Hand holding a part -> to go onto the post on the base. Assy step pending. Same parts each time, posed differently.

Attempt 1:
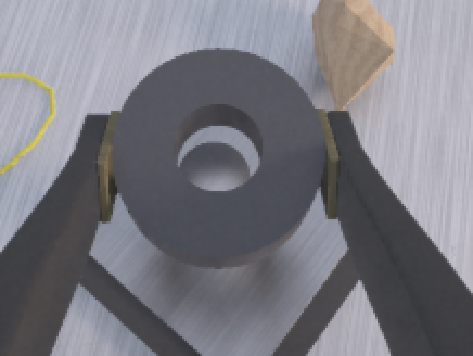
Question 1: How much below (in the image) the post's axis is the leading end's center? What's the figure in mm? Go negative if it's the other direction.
1.3
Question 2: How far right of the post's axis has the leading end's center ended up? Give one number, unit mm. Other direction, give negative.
1.3
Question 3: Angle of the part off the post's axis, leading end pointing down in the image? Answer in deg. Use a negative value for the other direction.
0.0
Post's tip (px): (213, 177)
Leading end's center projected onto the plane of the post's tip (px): (218, 182)
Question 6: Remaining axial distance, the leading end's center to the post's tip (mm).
Hard to tell from nearly end-on: about 3 to 25 mm. A side view would settle it.

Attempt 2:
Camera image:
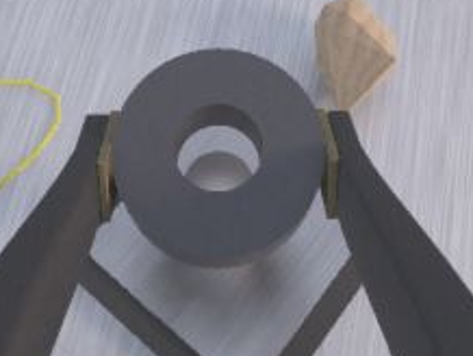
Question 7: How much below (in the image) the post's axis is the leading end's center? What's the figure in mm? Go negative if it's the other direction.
0.0
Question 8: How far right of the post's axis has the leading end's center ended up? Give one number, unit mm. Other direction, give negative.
0.0
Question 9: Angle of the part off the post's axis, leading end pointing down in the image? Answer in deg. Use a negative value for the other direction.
0.0
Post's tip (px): (218, 186)
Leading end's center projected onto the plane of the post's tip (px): (218, 186)
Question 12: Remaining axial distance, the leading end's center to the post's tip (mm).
Hard to tell from nearly end-on: about 7 to 29 mm. A side view would settle it.

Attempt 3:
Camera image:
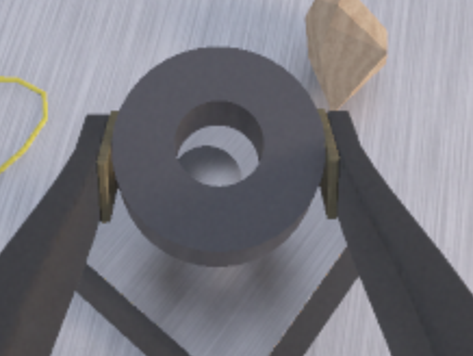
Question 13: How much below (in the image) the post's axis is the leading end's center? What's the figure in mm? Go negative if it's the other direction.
-0.1
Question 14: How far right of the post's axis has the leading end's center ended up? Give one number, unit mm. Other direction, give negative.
3.1
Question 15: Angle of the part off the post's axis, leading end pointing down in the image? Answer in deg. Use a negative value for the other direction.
3.0
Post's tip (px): (205, 181)
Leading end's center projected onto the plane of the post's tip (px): (217, 181)
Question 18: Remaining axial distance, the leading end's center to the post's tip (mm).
Hard to tell from nearly end-on: about 3 to 24 mm. A side view would settle it.

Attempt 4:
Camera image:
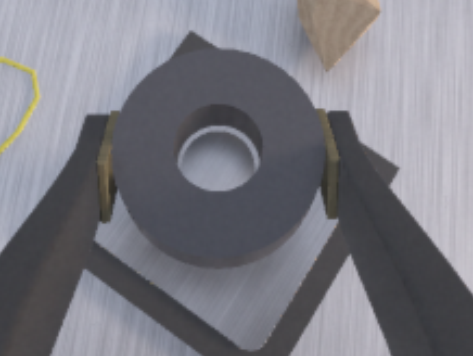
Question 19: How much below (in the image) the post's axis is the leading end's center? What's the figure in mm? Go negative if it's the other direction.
1.7
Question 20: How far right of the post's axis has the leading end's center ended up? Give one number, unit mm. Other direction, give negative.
-0.2
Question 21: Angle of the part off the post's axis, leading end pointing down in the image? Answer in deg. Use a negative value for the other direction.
5.8
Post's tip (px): (218, 167)
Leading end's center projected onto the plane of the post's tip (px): (217, 174)
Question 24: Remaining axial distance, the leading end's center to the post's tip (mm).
Hard to tell from nearly end-on: about 1 to 22 mm. A side view would settle it.

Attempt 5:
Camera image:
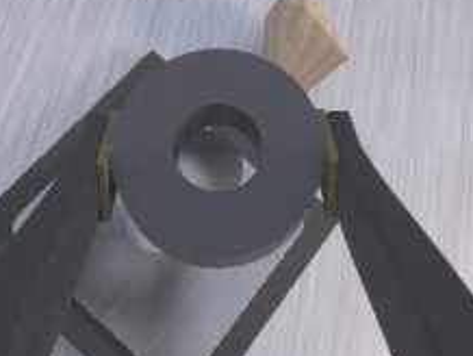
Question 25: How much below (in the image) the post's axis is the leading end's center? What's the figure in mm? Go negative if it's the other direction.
1.8
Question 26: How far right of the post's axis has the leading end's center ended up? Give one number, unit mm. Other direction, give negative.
1.3
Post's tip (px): (206, 165)
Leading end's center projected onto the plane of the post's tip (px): (211, 172)
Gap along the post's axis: 6.5 mm

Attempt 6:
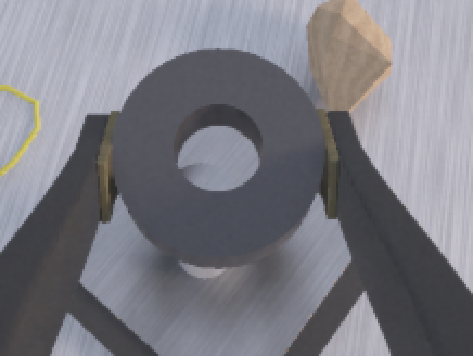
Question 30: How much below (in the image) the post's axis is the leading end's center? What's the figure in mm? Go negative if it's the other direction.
-6.7
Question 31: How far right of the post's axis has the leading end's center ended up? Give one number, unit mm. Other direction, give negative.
4.3
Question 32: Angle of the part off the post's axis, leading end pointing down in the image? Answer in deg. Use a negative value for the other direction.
0.0
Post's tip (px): (200, 201)
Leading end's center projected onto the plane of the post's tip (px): (218, 174)
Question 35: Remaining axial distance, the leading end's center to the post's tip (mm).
Hard to tell from nearly end-on: about 0 to 16 mm. A side view would settle it.

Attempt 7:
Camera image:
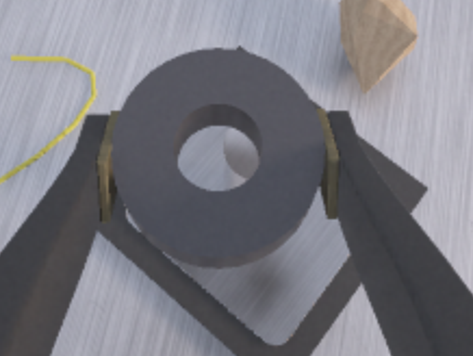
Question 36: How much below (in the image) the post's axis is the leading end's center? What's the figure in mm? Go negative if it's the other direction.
13.0
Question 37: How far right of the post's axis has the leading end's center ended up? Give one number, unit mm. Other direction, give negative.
-10.3
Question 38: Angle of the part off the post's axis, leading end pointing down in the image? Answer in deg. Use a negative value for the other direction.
0.1
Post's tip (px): (256, 147)
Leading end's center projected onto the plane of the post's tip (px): (219, 194)
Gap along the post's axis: 29.0 mm

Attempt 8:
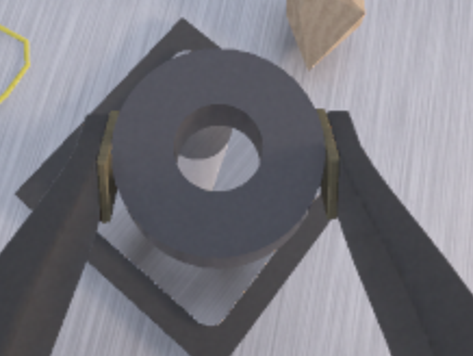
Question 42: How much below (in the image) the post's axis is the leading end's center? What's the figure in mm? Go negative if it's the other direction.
14.8
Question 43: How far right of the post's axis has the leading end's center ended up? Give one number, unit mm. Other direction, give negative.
4.3
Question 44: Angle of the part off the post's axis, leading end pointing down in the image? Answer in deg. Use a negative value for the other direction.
2.2
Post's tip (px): (197, 125)
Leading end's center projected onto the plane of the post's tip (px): (213, 181)
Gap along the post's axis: 18.1 mm
